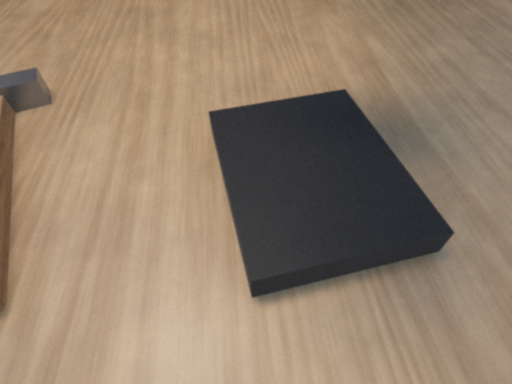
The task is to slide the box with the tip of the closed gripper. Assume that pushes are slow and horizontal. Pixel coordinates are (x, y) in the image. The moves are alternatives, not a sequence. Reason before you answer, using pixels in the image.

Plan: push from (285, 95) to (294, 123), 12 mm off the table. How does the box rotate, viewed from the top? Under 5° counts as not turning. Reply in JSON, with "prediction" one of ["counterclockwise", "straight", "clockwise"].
Center of mass: (308, 171)
Looking along the push, its line passes 1 mm left of the center of mass.
That leaves almost no lever to turn it.
Answer: {"prediction": "straight"}

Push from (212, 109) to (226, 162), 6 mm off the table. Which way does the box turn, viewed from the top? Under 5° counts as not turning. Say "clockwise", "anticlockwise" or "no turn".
Center of mass: (308, 171)
Looking along the push, its line passes 53 mm right of the center of mass.
Pushing on the right turns it counterclockwise.
Answer: anticlockwise

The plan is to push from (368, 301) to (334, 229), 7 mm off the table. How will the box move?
Center of mass: (308, 171)
Looking along the push, its line passes 1 mm right of the center of mass.
That leaves almost no lever to turn it.
Answer: It slides along with almost no turn.

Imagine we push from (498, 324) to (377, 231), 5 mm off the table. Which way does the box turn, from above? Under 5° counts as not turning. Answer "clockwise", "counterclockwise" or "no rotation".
Center of mass: (308, 171)
The line of the push goes through the center of mass.
That leaves almost no lever to turn it.
Answer: no rotation

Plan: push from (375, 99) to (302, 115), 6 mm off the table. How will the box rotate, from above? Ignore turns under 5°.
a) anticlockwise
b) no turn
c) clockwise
Center of mass: (308, 171)
Looking along the push, its line passes 65 mm right of the center of mass.
Pushing on the right turns it counterclockwise.
Answer: a
